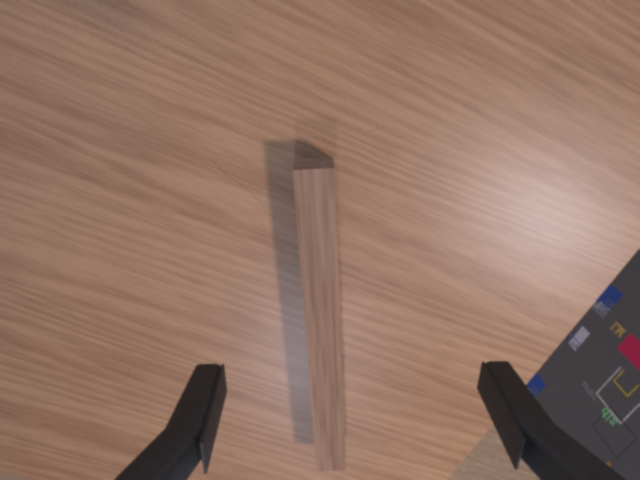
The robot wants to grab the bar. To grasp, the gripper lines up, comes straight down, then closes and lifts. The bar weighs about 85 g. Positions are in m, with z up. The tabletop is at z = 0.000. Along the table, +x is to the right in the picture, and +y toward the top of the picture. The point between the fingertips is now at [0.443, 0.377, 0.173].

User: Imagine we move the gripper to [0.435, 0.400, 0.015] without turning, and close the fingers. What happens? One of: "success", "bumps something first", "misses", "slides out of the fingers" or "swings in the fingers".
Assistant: misses

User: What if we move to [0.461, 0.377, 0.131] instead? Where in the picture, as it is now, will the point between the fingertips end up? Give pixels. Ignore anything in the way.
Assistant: [393, 294]

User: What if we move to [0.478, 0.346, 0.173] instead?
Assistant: [466, 456]

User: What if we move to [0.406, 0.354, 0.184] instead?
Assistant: [216, 474]

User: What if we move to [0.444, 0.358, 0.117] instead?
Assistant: [341, 315]

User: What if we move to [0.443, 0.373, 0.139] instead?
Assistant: [344, 318]

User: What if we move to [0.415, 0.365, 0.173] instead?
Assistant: [249, 411]

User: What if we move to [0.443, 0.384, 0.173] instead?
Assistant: [353, 354]
